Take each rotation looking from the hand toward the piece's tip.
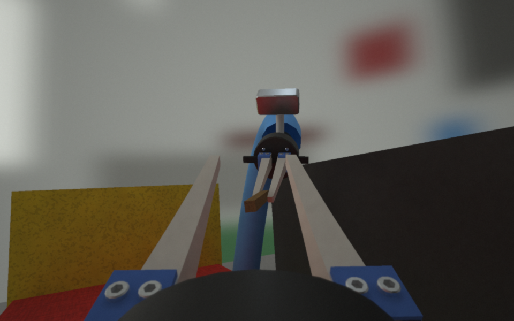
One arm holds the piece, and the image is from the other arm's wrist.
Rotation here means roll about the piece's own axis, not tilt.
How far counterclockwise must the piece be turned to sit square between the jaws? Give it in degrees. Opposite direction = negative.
8
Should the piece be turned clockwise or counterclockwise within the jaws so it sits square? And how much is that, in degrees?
Counterclockwise, 8°
